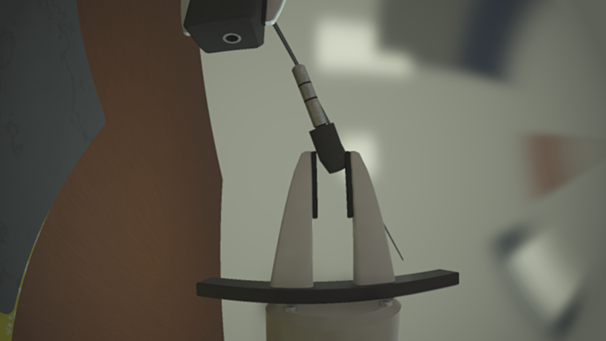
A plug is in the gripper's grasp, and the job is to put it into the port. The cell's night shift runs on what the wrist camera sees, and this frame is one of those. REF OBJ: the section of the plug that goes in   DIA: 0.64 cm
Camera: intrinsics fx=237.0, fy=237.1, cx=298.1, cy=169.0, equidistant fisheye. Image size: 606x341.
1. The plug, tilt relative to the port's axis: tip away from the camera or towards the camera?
towards

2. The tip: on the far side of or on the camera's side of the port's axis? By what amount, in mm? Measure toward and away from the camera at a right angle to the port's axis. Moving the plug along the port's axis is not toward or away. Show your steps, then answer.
Tip at [297, 66], port at [231, 38]
Gap along the axis ≈ 20.2 mm
Pushed straight in, it lands at [297, 31]
Its miss has a component of 9.4 px towards the camera
Scale that way ≈ 1.11 px/mm
Offset = 9.4 / 1.11 = 8.5 mm
So: camera's side, 8.5 mm

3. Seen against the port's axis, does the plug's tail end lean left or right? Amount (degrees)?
right, 21°

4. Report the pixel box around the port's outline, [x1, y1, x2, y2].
[225, 34, 238, 41]

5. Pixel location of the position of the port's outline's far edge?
[232, 41]

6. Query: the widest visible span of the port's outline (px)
13 px

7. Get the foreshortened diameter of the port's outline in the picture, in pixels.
7 px

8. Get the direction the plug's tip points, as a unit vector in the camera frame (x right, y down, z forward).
[-0.35, -0.93, -0.09]
